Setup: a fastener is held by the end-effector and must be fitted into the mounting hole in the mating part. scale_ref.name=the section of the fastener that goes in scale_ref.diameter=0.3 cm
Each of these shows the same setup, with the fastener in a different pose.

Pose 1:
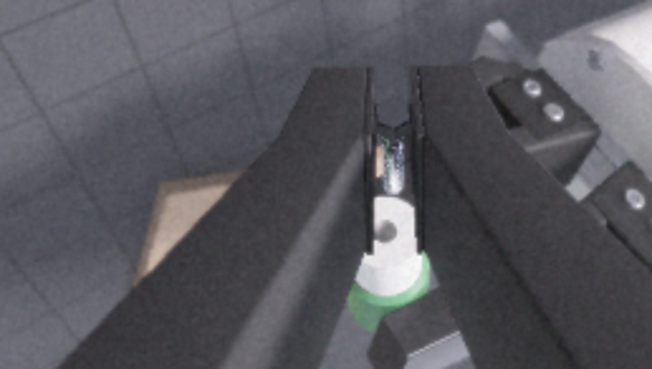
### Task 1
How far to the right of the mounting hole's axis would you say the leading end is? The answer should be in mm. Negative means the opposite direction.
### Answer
1.5
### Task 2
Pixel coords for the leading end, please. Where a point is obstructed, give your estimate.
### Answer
(393,185)
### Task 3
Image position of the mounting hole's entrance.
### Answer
(384,231)
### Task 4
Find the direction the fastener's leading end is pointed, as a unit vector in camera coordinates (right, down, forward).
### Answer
[0.02, 0.58, 0.81]

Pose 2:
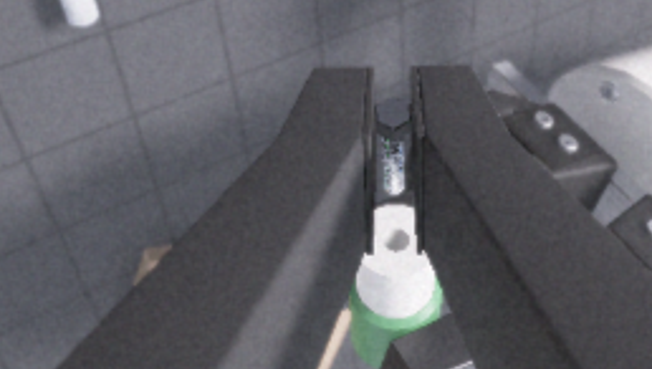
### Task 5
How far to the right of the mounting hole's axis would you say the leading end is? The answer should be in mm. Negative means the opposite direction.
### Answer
-0.6
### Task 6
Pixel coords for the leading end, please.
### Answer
(394,185)
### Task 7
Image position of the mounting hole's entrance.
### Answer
(396,240)
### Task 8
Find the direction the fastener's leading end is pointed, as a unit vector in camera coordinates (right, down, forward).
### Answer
[0.02, 0.58, 0.81]

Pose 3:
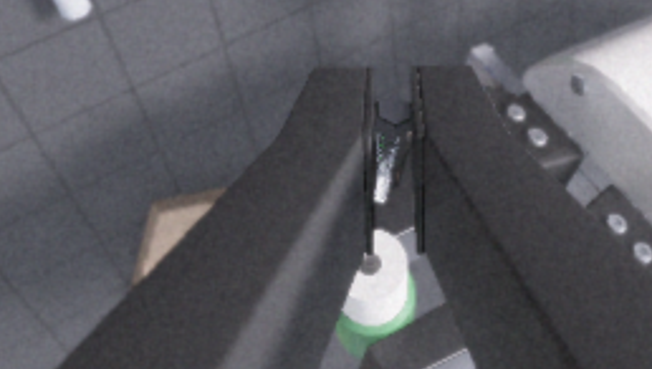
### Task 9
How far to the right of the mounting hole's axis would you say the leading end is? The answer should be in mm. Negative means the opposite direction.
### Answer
2.0
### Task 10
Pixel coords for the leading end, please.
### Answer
(376,194)
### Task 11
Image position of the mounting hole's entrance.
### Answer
(369,263)
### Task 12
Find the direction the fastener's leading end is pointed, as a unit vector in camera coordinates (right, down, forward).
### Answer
[-0.11, 0.66, 0.75]
